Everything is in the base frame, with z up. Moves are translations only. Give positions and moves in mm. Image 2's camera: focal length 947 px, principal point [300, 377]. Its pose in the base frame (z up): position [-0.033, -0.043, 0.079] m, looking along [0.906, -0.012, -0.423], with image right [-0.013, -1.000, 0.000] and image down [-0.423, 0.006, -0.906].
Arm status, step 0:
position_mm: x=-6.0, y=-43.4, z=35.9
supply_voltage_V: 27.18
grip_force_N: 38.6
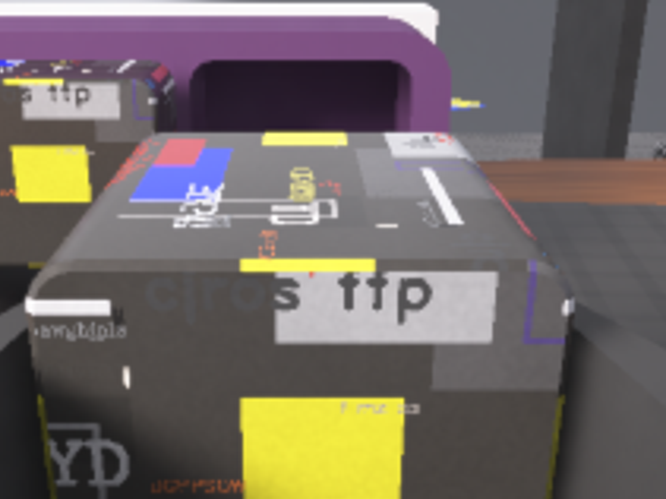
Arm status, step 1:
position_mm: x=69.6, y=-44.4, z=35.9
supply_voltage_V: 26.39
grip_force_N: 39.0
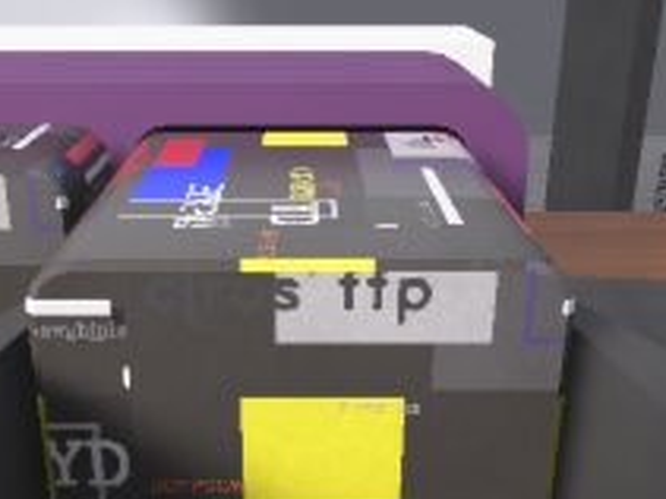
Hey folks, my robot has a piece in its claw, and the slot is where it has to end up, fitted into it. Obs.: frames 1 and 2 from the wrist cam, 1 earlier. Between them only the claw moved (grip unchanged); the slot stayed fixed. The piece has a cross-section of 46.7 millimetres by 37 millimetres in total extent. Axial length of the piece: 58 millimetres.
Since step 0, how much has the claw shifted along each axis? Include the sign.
x=75.6, y=-1.0, z=0.0
